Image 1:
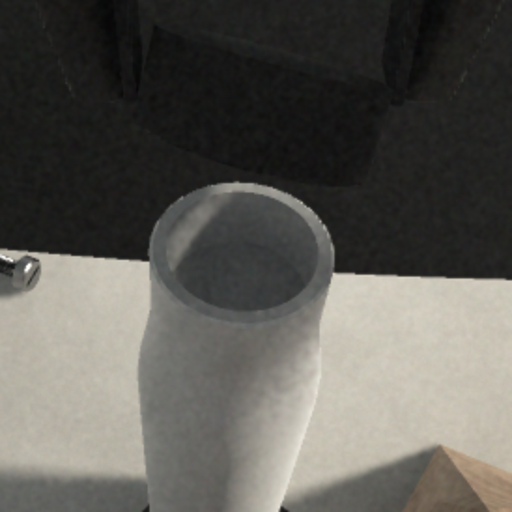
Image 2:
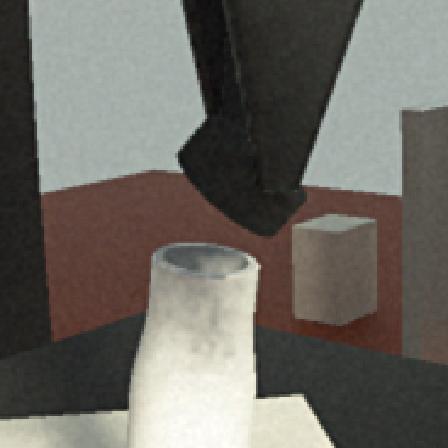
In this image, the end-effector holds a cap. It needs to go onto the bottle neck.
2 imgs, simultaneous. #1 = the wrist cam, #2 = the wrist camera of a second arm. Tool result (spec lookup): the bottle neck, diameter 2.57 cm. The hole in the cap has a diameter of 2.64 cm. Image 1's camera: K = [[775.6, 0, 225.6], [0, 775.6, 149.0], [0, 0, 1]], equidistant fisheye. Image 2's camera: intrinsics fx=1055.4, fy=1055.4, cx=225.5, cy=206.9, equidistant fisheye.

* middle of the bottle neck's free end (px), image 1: (242, 247)
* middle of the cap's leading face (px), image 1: (250, 145)
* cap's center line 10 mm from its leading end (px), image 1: (271, 68)
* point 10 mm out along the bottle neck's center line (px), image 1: (248, 198)
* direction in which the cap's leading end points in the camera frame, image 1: [-0.26, 0.95, 0.20]
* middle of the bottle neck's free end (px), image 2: (206, 258)
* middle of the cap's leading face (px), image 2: (226, 193)
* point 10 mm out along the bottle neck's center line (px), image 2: (210, 218)
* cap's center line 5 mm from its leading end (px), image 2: (239, 178)
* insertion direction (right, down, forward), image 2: [-0.10, 0.96, 0.25]
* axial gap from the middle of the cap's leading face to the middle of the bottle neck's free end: 16.3 mm
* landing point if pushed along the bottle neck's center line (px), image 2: (219, 259)
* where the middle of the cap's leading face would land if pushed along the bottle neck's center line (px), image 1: (241, 229)
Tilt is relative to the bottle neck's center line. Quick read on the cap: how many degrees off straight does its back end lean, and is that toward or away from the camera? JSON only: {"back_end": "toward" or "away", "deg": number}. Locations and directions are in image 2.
{"back_end": "toward", "deg": 5}
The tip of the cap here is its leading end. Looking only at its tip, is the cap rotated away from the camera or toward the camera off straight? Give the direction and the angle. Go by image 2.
Away from the camera, 5°
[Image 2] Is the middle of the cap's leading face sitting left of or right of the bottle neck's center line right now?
right
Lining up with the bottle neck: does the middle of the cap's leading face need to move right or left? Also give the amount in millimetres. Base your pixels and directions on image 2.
left, 3.1 mm
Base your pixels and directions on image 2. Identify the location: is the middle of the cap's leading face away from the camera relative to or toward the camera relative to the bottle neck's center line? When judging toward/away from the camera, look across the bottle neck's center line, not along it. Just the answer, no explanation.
away
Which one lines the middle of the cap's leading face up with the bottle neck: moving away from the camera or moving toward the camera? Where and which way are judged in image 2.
toward
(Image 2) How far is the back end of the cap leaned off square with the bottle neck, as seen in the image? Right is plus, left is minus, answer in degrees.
34°
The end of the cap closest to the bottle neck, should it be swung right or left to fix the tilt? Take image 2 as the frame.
It should be swung right.
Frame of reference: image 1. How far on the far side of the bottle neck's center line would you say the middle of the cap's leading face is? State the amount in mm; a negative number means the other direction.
3.3
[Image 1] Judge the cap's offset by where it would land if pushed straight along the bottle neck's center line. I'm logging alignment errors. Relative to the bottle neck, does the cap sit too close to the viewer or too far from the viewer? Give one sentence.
It sits too far from the viewer.
